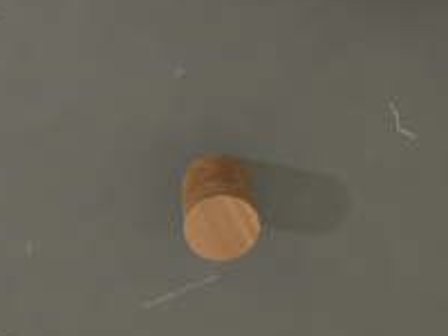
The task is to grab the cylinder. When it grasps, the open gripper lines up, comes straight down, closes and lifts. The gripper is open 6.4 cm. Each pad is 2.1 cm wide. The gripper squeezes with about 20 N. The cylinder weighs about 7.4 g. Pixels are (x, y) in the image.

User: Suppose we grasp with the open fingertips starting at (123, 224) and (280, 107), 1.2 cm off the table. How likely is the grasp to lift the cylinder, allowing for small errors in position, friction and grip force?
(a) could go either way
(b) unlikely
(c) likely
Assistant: a
